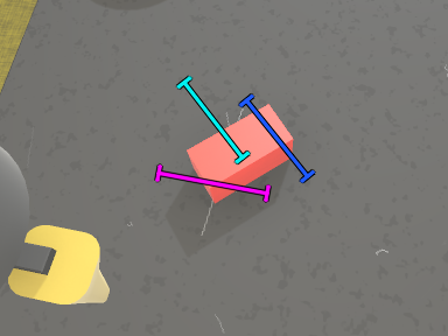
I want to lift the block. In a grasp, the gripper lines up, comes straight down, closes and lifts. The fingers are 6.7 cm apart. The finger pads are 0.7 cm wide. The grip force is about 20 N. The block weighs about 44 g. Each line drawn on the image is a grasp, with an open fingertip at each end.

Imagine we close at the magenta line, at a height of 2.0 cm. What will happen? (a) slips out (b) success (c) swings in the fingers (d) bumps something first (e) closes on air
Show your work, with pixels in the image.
Open fingertips: (158, 173) and (267, 193)
Way in: clear.
The fingers overlap it by 1.1 cm from their tips.
They meet a corner or a slope.
That's too steep for friction to hold.
Answer: a
